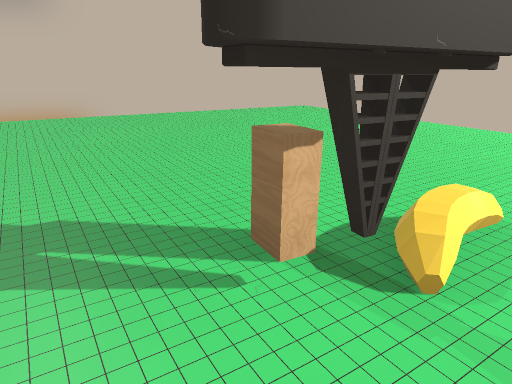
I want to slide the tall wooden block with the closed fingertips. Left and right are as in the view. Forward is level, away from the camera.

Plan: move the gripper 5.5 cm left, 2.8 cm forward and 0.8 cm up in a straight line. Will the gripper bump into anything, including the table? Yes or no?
Yes
